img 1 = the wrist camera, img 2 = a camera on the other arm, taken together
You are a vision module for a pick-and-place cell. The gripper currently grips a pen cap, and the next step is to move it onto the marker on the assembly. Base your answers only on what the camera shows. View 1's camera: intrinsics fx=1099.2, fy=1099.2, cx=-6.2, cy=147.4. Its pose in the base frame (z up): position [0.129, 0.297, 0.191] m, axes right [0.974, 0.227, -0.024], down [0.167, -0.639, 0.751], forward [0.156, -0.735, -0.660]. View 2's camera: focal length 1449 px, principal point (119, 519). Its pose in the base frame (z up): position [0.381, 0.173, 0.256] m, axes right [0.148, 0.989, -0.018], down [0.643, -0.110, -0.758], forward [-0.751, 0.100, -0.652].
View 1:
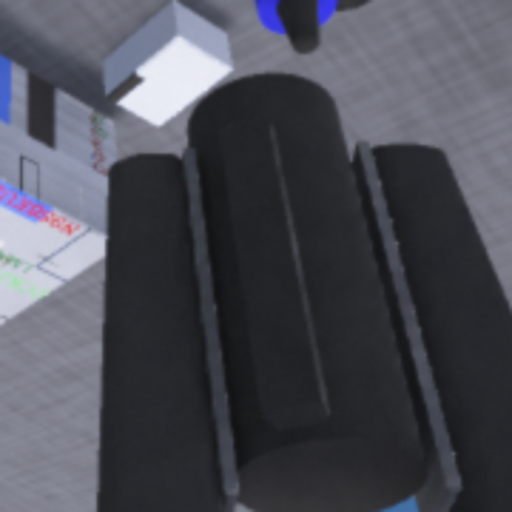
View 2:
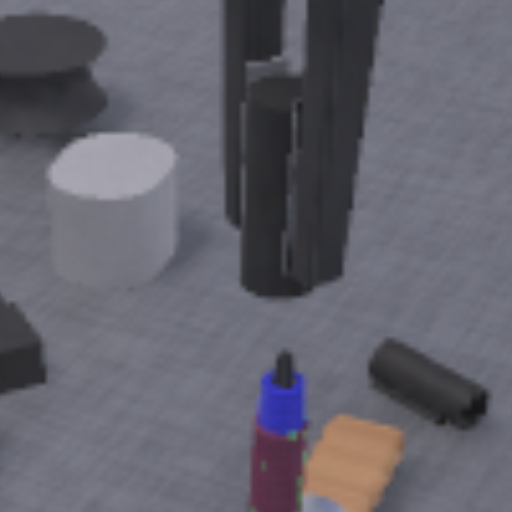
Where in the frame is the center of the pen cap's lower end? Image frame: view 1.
(261, 123)
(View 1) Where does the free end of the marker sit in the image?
(306, 44)
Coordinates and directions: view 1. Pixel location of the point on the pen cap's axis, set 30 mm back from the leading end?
(316, 423)
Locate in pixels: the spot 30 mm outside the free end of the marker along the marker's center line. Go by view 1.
(366, 298)
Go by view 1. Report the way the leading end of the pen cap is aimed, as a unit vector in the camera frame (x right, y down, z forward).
[0.02, -0.75, 0.66]
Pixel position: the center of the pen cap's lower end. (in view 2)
(278, 280)
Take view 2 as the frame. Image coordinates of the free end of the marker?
(285, 355)
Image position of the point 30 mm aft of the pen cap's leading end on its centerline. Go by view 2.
(288, 119)
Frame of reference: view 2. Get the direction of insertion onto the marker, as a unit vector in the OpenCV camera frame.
[0.02, 0.76, 0.65]
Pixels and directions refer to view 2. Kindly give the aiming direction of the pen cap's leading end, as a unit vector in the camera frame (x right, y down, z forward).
[0.02, 0.76, 0.65]
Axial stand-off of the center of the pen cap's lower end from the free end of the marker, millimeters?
12 mm
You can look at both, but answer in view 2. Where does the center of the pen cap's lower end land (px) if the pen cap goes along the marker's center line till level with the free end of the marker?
(274, 336)
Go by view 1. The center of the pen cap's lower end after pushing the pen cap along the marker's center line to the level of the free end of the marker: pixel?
(245, 36)
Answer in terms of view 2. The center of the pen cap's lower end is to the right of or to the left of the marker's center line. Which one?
left
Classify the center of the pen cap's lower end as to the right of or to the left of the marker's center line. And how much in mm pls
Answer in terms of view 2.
left, 2 mm
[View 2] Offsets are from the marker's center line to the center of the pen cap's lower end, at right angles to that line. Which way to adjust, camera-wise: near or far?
Near.
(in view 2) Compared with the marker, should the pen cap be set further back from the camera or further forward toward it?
Further forward
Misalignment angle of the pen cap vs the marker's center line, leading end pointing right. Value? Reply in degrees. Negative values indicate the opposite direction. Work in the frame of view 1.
0
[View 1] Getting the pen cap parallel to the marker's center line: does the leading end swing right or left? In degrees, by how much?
0 degrees
